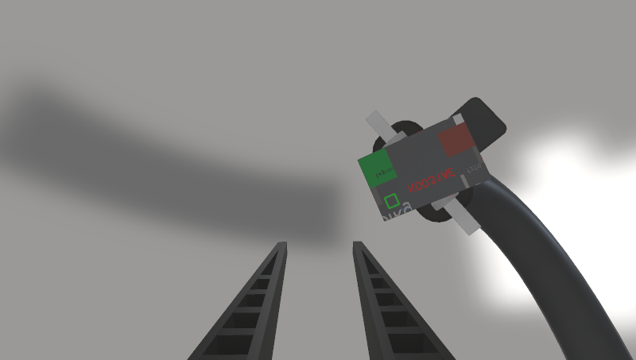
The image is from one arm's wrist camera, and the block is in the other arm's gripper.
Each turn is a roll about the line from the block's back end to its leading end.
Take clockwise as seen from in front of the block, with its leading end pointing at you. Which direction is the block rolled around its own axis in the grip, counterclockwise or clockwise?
Clockwise
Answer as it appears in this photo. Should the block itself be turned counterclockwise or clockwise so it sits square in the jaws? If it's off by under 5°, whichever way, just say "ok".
Counterclockwise
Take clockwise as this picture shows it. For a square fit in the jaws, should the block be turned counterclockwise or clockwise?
Counterclockwise
